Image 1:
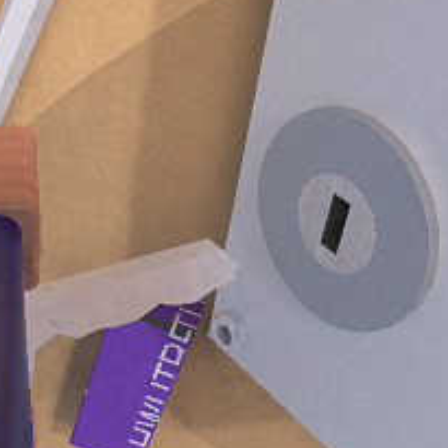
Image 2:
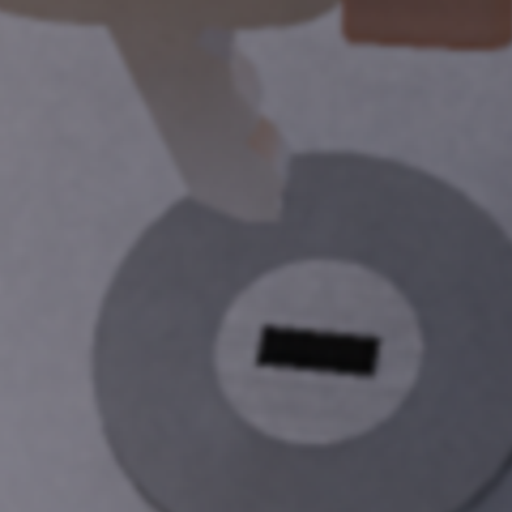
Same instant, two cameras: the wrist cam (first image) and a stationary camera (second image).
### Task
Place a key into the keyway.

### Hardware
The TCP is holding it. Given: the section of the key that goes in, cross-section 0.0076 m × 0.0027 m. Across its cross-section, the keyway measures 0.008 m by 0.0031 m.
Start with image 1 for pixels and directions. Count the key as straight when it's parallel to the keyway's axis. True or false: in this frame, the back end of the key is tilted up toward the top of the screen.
True
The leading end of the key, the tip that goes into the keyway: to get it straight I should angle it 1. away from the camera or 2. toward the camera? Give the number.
2
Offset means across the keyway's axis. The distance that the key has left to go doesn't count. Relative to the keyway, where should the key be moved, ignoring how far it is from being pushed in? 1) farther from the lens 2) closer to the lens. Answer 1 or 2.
1
